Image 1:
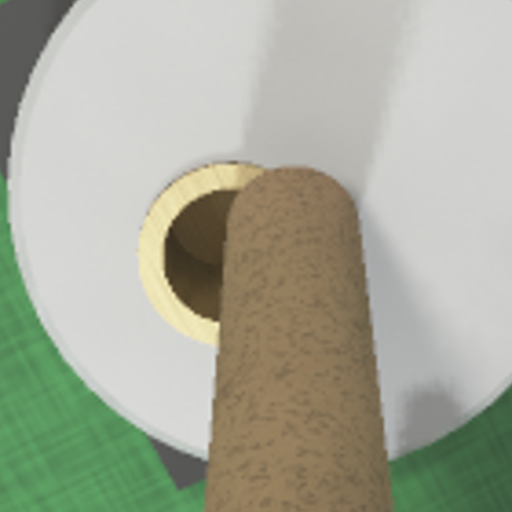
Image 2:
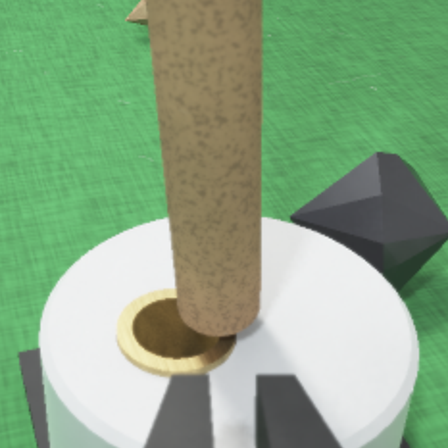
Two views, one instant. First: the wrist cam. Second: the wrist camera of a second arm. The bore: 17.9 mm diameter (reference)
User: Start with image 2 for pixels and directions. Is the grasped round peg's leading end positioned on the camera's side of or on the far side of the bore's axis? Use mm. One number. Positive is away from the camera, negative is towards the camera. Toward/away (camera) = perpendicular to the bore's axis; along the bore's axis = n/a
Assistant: 3.7

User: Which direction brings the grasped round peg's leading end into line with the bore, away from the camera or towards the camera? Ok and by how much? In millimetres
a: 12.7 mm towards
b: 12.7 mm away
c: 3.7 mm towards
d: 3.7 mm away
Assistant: c

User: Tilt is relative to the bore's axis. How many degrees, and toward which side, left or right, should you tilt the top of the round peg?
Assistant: 4 degrees, right

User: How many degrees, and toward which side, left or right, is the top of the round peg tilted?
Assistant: 4 degrees, left

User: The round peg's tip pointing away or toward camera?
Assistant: away

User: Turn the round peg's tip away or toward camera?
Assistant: toward
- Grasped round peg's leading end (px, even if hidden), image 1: [293, 224]
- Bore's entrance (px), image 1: [231, 256]
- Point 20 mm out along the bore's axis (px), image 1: [234, 293]
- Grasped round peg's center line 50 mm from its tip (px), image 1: [297, 421]
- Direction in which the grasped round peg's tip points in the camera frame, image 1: [0.04, -0.38, 0.93]
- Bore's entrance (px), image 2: [176, 327]
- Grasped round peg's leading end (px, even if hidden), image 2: [219, 305]
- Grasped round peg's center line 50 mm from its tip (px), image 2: [209, 109]
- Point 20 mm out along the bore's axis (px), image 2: [178, 246]
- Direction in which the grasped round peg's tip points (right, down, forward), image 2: [0.06, 0.72, 0.69]
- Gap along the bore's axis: 2.9 mm
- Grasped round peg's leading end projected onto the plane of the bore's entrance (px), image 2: [218, 316]
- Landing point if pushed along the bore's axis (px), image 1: [292, 220]

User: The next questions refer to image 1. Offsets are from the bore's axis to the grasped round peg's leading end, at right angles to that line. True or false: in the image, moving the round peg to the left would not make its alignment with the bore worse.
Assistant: True
